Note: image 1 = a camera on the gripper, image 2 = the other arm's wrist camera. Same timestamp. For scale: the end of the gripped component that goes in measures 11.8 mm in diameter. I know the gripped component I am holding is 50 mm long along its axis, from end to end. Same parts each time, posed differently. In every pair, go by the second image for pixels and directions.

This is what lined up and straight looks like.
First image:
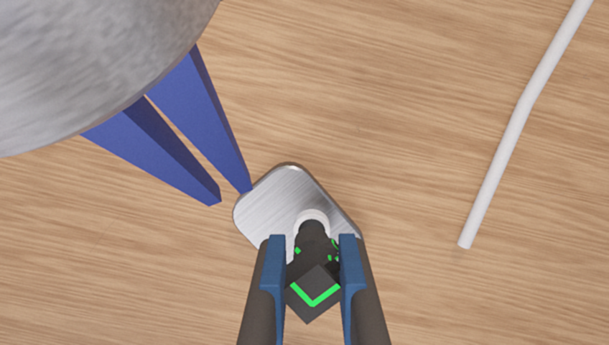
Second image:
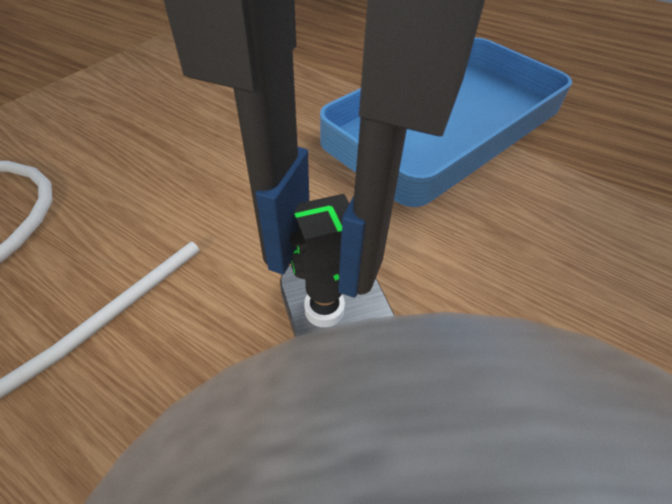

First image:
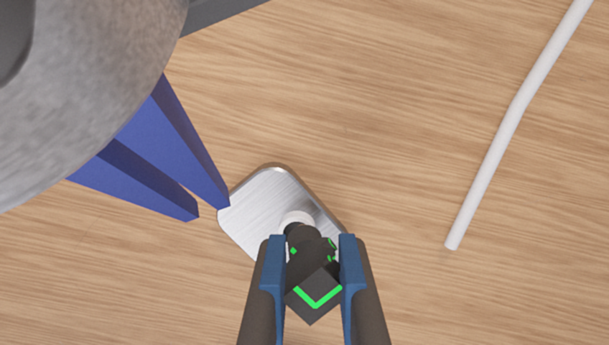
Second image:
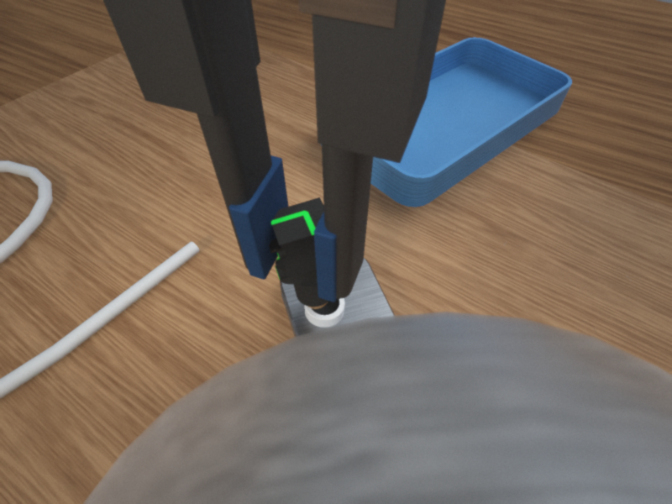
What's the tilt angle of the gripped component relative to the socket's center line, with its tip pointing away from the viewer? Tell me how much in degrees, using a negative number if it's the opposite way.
-1

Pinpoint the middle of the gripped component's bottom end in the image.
(316, 299)

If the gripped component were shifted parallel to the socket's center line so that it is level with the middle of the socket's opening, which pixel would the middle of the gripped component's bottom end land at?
(316, 302)

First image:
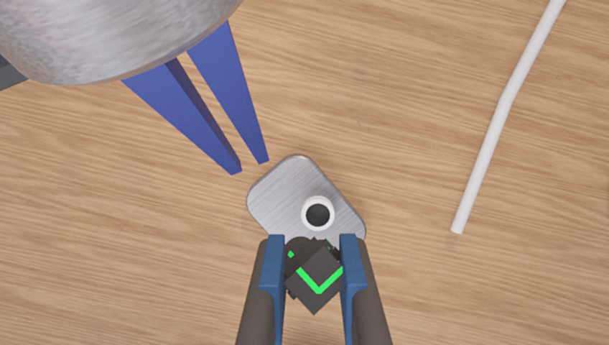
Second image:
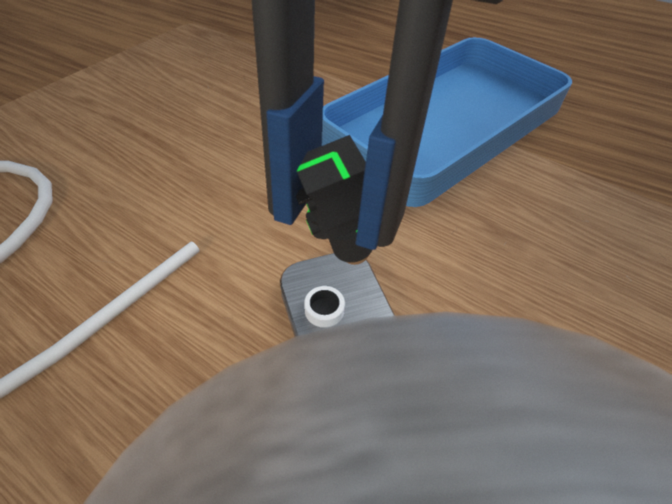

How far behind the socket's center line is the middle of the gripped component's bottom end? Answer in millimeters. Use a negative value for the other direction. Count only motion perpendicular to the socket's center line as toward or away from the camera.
4.4

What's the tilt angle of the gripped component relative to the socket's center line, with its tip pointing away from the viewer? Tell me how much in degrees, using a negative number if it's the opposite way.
6

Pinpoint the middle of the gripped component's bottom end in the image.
(356, 254)

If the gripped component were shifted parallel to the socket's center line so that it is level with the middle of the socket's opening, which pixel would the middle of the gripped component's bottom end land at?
(351, 295)

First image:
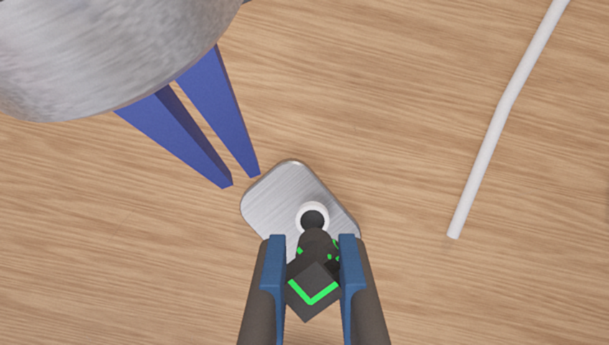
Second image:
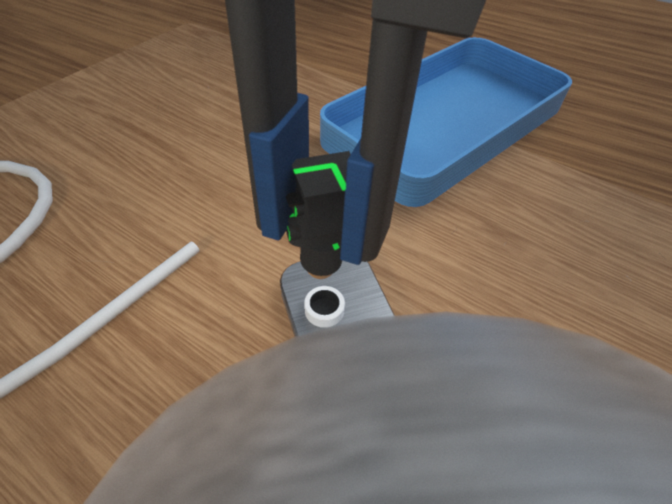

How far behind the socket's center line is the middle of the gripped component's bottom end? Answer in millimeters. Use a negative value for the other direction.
-0.4

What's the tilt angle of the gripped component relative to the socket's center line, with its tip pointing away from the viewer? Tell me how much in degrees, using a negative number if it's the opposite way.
1

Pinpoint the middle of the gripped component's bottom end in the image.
(320, 268)

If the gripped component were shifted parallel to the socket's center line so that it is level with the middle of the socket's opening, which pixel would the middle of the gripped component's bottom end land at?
(320, 302)

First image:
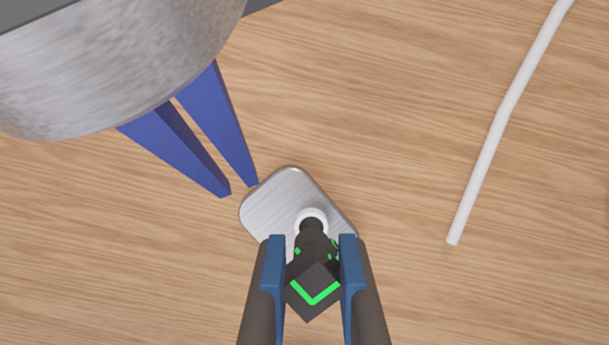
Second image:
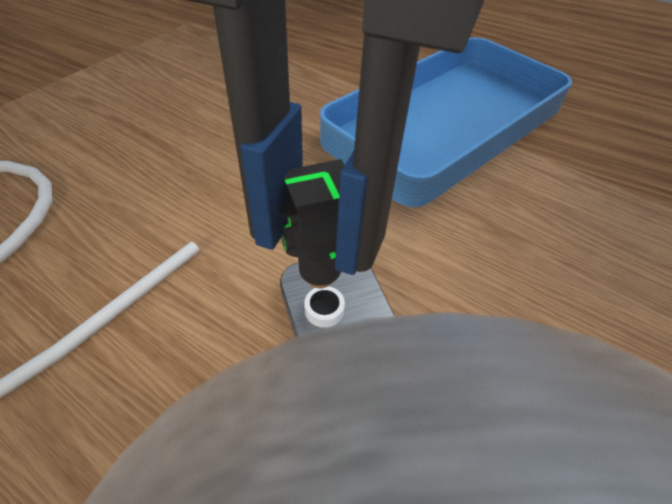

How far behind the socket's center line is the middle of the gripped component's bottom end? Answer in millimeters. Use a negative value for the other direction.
-4.2

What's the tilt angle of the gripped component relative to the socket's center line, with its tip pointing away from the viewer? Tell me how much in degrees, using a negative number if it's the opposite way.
0

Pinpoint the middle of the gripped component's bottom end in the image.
(320, 278)

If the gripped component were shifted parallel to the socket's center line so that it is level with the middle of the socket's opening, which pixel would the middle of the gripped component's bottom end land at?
(320, 310)
